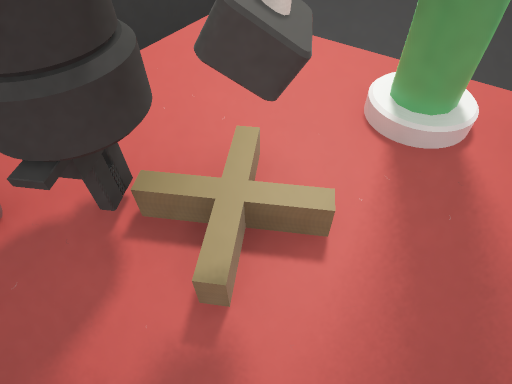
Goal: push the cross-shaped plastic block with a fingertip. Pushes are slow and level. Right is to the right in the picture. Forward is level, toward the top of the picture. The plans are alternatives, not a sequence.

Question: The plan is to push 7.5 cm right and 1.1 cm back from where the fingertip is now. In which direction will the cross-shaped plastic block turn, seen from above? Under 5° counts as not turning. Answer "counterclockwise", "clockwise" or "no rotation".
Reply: no rotation

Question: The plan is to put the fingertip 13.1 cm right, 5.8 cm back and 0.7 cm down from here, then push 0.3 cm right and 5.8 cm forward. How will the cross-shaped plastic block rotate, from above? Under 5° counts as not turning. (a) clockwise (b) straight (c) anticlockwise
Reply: c

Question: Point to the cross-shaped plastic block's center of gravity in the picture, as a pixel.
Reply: (233, 203)

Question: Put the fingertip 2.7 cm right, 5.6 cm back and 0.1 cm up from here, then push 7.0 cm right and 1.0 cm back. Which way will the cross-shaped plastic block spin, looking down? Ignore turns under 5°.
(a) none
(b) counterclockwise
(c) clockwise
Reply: b

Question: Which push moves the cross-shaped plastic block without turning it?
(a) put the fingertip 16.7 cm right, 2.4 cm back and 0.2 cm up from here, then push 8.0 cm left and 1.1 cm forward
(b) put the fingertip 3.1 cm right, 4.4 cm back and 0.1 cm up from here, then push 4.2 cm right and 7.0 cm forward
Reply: (a)

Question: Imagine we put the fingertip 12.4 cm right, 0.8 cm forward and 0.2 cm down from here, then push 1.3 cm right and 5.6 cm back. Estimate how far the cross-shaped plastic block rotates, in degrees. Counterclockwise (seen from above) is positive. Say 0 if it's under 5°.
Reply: -34

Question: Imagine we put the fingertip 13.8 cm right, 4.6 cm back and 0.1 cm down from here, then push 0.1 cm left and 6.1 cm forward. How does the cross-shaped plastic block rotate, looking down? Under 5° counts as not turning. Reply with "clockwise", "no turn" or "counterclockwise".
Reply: counterclockwise

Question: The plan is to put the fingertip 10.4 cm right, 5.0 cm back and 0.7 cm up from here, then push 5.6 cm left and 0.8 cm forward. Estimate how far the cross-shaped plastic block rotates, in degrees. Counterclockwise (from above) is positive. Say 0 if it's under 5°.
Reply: -33

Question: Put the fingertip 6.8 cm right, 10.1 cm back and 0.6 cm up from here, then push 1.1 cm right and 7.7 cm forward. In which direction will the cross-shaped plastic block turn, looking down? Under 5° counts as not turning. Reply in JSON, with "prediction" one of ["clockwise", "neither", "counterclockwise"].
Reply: {"prediction": "neither"}

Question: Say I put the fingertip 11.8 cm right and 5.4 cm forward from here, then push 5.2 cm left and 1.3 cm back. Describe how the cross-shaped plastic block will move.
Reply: It slides, and turns counterclockwise by about 30° (seen from above).

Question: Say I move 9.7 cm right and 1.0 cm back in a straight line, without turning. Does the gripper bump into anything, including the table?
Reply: Yes

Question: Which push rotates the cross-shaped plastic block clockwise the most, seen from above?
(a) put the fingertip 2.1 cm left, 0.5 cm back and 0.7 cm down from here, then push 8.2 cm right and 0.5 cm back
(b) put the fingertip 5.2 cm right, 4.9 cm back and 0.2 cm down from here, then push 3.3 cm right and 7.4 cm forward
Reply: (b)

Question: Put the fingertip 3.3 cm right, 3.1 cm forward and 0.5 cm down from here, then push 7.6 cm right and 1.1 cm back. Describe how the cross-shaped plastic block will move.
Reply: It slides, and turns clockwise by about 30° (seen from above).

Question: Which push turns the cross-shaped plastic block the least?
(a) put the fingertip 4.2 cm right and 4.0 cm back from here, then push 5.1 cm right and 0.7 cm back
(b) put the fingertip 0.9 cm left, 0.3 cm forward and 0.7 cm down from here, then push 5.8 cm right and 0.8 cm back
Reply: (b)

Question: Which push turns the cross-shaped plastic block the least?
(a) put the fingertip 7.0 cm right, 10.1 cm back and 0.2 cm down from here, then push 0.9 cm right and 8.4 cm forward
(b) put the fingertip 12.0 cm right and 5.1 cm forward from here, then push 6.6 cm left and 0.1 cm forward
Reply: (a)

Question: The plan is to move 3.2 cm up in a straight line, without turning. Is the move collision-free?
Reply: Yes.
